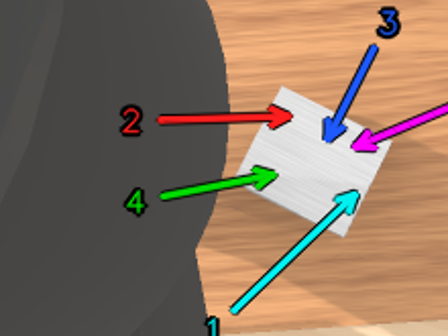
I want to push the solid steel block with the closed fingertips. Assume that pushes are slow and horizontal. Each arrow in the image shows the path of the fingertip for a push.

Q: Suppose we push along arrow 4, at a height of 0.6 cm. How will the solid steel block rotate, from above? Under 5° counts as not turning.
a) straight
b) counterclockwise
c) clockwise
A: a
